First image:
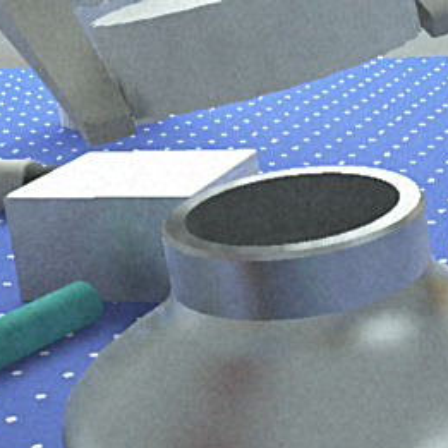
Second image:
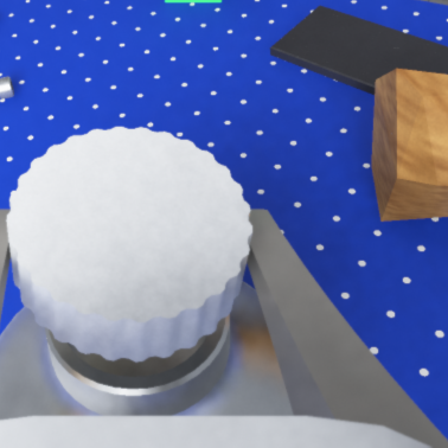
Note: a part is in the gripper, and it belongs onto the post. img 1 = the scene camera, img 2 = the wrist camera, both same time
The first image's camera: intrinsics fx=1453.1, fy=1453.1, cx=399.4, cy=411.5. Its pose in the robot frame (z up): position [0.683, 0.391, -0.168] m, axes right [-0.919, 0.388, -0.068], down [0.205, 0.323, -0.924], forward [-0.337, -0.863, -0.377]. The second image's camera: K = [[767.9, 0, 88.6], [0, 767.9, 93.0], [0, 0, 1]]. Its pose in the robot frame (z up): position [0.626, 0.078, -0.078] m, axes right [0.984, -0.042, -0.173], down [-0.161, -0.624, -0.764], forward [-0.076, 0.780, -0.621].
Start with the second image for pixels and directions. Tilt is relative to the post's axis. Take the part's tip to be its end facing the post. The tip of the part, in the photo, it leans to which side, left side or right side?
left
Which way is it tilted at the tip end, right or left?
left
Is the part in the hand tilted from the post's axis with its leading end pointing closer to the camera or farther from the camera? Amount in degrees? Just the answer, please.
Farther, 7 degrees
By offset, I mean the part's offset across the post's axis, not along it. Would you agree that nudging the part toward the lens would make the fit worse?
Yes
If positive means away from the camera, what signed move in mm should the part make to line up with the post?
+3 mm
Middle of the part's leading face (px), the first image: [270, 69]
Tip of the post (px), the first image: [292, 206]
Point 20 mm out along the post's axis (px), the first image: [274, 78]
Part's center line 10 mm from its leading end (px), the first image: [251, 3]
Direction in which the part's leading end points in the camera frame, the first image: [0.25, 0.90, 0.37]
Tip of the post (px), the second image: [135, 309]
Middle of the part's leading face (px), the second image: [126, 254]
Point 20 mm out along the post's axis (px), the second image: [128, 246]
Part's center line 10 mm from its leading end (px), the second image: [128, 223]
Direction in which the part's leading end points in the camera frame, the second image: [0.00, 0.74, 0.68]
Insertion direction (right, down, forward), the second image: [0.11, 0.81, 0.58]
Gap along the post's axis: 21 mm
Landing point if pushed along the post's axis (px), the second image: [134, 319]
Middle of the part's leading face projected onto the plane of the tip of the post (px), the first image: [289, 201]
